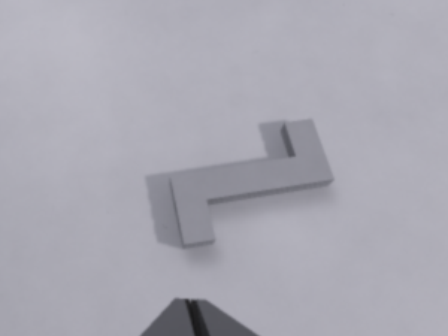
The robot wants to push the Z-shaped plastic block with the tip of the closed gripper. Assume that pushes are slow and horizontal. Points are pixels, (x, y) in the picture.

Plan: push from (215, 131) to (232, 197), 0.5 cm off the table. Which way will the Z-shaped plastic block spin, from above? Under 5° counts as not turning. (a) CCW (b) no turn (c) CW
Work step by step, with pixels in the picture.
In the picture, it goes mostly down.
The center of mass is at (250, 181).
The push's line passes left of the center of mass.
Pushing down, left of the center of mass, turns it counterclockwise.
Answer: a
